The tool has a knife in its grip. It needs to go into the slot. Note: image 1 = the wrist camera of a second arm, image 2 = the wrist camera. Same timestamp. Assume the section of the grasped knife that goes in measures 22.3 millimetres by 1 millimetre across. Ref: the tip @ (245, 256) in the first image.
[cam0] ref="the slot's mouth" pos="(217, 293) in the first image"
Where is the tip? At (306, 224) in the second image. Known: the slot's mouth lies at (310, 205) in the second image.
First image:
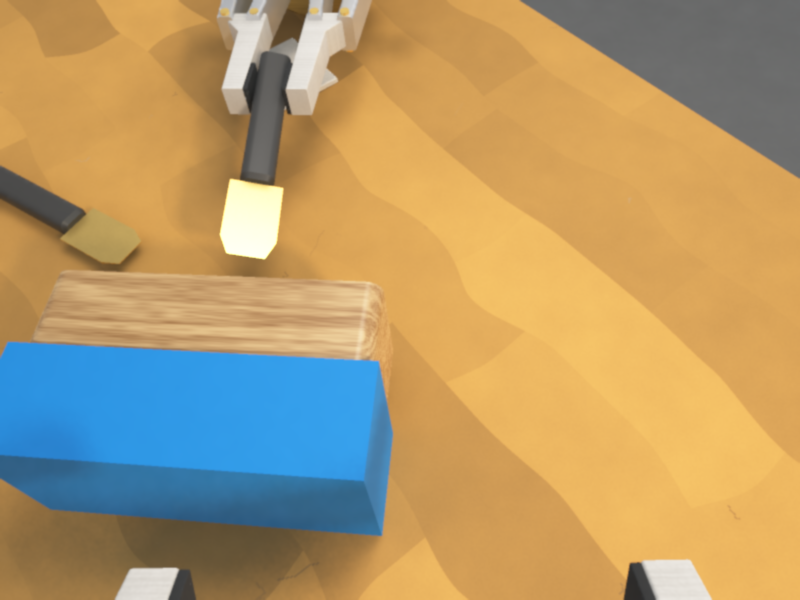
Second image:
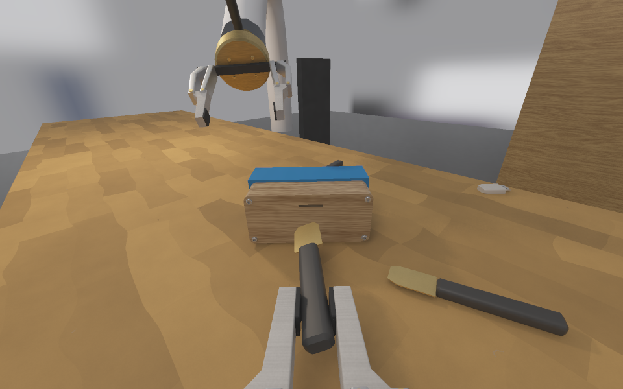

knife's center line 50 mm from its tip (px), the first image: (260, 160)
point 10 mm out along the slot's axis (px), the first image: (223, 271)
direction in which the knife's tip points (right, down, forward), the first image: [-0.02, 0.87, -0.49]
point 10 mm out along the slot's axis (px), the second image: (310, 211)
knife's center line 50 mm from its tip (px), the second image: (309, 259)
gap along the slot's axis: 22.8 mm
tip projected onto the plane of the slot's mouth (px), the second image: (306, 211)
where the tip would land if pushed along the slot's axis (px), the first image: (233, 303)
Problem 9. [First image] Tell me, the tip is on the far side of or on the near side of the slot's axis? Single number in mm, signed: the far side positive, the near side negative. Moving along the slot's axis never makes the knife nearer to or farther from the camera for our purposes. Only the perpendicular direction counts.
+4.3
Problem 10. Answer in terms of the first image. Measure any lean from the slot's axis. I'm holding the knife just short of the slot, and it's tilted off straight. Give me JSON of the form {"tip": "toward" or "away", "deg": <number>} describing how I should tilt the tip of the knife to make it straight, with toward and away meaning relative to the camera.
{"tip": "toward", "deg": 2}
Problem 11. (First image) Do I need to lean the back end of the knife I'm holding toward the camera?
No.
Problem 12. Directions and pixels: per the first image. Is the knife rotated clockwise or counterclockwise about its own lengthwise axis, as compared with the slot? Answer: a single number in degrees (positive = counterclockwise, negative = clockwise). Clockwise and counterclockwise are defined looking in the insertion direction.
+19
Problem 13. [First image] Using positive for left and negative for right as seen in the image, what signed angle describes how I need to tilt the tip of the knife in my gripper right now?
5°
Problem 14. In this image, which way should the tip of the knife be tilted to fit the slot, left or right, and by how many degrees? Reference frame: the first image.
Left, 5 degrees
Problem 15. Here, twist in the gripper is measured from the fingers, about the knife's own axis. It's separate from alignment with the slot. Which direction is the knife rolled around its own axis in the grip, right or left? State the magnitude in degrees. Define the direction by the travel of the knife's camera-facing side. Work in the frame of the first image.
right, 19°
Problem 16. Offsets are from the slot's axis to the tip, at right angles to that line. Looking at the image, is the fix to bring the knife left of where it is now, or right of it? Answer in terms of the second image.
The fix is to bring it right.
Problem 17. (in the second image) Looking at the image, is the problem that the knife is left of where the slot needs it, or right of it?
It's left of it.
